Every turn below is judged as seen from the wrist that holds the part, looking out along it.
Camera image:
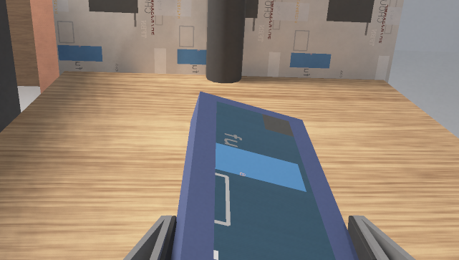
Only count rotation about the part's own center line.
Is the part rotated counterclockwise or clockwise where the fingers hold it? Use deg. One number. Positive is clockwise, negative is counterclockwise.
18
